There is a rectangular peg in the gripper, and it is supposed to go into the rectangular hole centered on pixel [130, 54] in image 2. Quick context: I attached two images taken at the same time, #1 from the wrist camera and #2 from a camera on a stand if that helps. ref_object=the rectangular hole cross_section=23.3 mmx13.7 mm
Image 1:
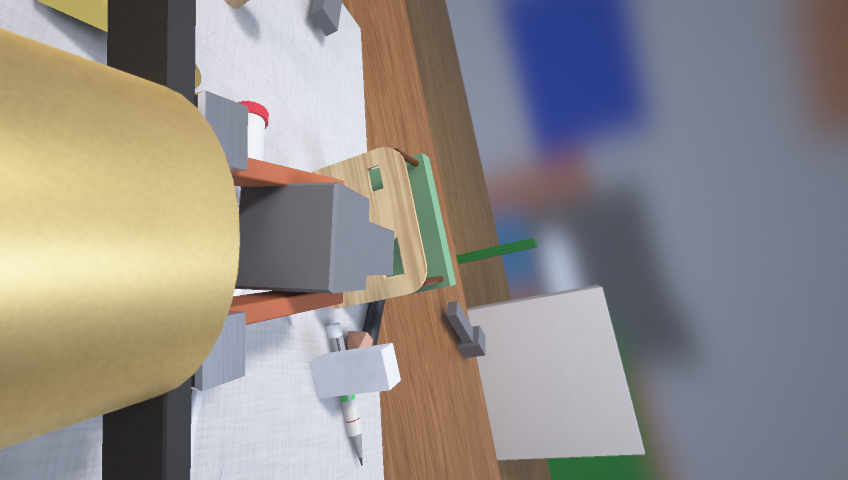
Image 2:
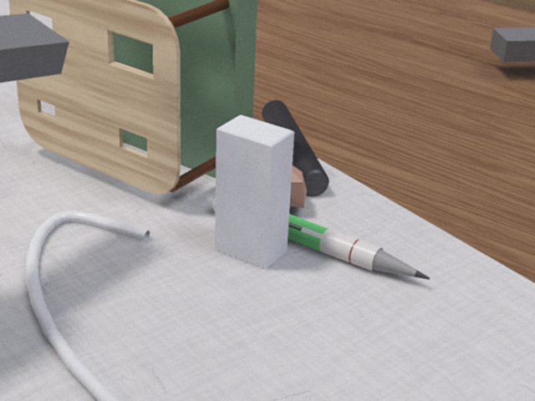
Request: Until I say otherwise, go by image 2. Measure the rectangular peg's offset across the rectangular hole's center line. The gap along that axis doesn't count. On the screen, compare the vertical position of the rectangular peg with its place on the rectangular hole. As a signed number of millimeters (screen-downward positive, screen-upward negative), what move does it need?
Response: +15 mm

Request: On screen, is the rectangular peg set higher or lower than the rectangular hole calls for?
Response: higher

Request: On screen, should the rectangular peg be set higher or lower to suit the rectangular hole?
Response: lower

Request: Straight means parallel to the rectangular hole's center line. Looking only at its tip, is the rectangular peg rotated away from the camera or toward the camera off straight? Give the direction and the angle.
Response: Away from the camera, 4°

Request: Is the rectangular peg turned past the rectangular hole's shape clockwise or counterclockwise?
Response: clockwise

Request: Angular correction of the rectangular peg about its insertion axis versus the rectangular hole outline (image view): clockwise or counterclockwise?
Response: counterclockwise

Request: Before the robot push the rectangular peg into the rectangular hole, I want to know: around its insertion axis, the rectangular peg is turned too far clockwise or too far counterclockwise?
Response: Too far clockwise

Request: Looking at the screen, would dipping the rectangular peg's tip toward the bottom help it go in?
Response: No

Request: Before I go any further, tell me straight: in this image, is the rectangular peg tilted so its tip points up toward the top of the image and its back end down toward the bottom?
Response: No

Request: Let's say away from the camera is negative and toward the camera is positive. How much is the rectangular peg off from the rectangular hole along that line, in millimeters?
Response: +8 mm
